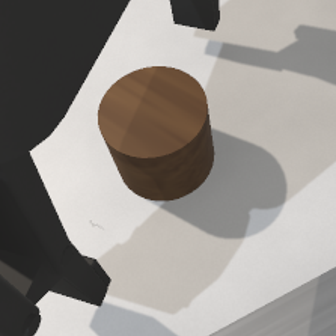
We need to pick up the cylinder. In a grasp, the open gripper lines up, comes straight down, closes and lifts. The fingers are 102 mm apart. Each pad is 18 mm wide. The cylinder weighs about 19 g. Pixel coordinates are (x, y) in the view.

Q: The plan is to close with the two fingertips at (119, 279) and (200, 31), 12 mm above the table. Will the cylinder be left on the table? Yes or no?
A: No
